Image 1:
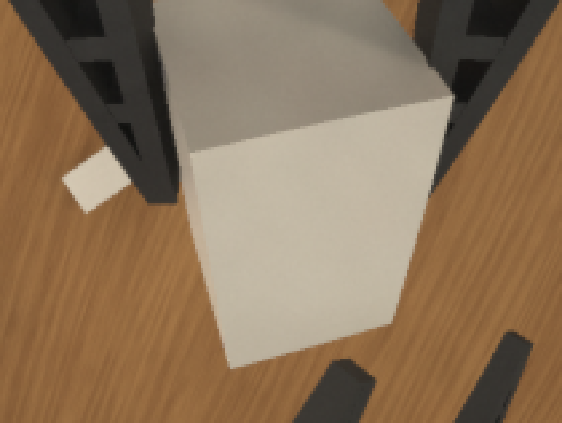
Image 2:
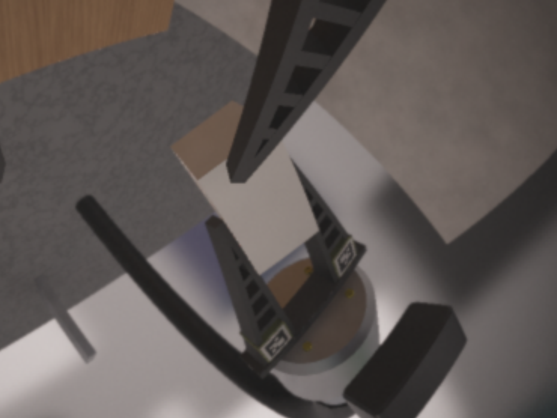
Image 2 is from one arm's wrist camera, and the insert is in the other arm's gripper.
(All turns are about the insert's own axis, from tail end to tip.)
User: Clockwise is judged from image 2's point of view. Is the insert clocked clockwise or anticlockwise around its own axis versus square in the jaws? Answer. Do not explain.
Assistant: Clockwise
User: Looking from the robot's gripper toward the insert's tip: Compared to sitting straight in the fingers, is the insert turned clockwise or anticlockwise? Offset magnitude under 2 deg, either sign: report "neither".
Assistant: Anticlockwise
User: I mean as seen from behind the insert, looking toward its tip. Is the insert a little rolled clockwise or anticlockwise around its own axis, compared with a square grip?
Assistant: Anticlockwise
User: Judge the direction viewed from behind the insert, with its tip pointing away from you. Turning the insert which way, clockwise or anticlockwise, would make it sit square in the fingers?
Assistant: Clockwise
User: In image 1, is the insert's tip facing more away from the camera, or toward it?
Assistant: Away
